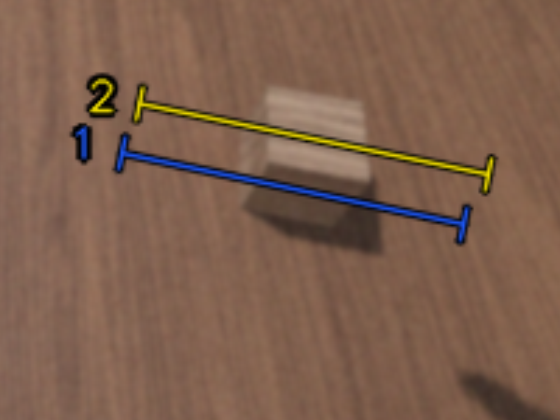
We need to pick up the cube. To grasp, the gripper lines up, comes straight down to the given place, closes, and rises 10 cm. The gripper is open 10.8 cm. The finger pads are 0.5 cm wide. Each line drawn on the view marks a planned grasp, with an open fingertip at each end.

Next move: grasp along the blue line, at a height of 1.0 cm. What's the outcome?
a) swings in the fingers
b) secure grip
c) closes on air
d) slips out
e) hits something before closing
b
